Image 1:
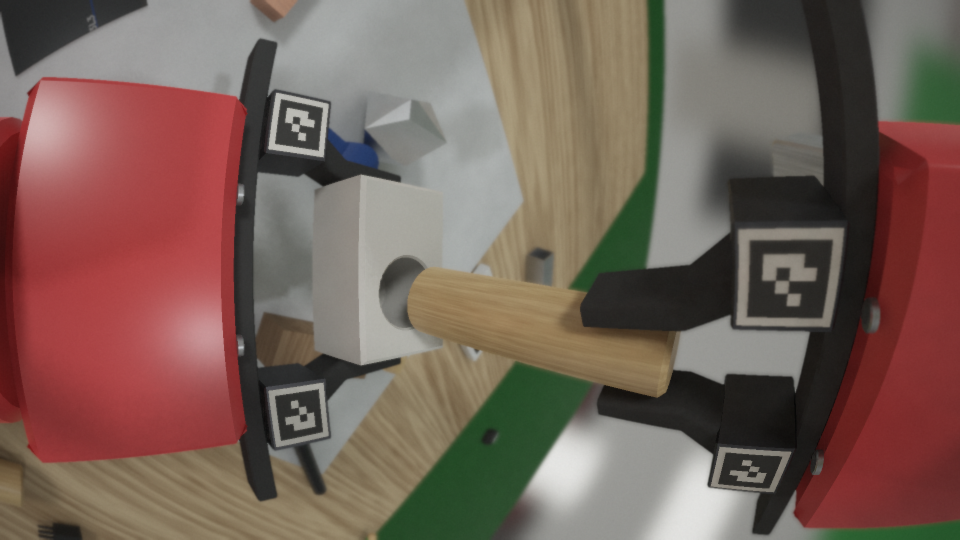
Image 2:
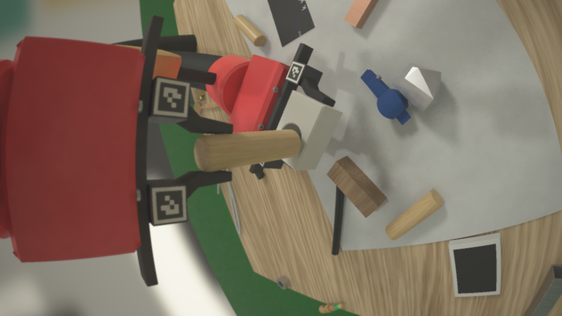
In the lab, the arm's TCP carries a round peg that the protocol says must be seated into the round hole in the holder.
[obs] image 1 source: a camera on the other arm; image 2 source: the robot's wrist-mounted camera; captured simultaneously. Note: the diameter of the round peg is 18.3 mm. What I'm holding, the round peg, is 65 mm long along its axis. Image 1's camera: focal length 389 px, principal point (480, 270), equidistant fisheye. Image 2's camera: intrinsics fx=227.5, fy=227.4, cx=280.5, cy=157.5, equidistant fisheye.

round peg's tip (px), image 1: (428, 299)
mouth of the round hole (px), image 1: (408, 292)
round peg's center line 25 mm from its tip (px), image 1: (506, 317)
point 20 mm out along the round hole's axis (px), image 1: (466, 296)
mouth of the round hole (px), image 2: (289, 137)
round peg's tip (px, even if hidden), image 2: (291, 143)
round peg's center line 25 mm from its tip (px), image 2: (262, 146)
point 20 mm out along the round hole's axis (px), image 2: (268, 135)
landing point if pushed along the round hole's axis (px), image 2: (293, 143)
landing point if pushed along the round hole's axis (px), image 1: (422, 298)
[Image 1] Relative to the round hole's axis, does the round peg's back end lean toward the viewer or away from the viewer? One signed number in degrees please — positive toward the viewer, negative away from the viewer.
-3
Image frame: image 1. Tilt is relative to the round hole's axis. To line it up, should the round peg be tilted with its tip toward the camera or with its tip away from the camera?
Tilt it 3° with its tip away from the camera.
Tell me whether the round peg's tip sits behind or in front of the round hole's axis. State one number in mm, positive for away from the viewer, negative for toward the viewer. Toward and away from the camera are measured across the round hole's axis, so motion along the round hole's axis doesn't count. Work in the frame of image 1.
5
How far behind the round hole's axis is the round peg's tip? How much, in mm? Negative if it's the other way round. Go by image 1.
5
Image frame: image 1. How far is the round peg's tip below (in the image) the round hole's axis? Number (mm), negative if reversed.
1
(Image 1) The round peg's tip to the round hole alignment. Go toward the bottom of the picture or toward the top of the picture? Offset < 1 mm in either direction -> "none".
up
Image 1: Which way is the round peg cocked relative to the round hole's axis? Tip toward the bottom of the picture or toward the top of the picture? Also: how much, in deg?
7° up
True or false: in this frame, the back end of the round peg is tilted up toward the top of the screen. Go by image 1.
False
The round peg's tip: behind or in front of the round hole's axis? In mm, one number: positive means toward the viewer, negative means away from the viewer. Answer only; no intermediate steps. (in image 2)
4
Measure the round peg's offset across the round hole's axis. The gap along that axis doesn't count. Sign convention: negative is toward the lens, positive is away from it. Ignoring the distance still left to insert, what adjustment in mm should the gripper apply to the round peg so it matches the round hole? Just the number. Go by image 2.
4
